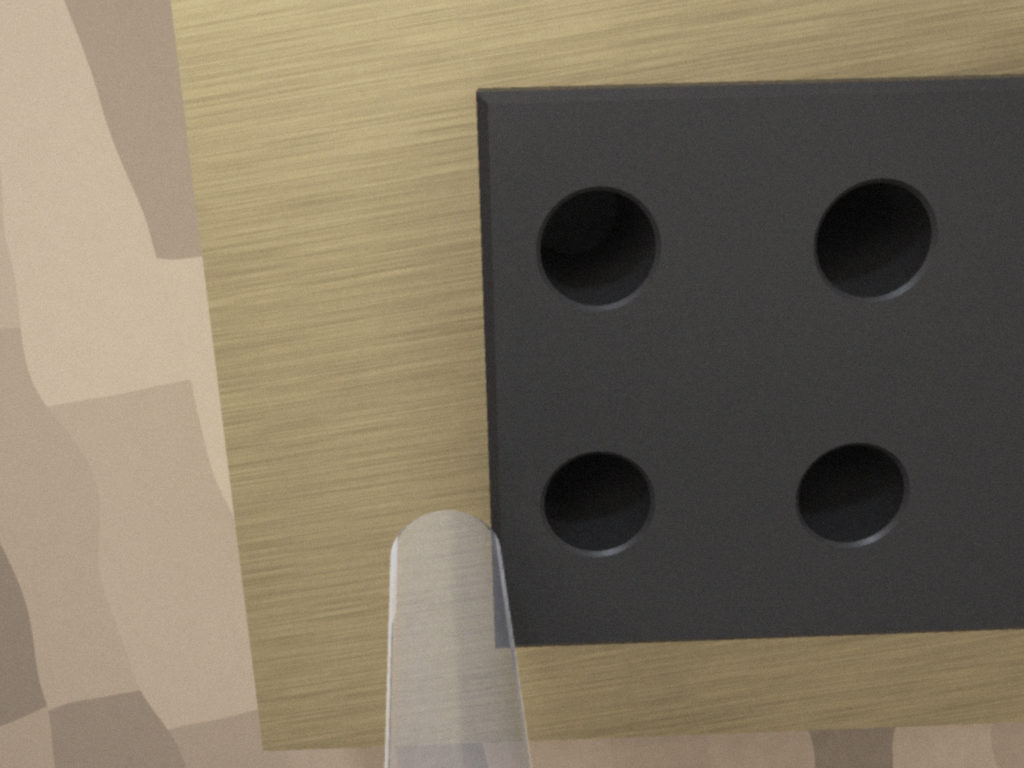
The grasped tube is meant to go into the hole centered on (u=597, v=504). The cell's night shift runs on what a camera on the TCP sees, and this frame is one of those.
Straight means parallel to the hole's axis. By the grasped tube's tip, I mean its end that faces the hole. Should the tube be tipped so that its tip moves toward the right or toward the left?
Its tip should move toward the right.
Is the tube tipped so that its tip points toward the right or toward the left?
Its tip points toward the left.
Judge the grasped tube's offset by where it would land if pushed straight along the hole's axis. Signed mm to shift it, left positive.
-18 mm
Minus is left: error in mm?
-18 mm
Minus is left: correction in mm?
18 mm
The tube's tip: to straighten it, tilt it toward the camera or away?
Away, by 9.0°.
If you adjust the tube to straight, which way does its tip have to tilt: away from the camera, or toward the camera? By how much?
Away from the camera, 9.0 degrees
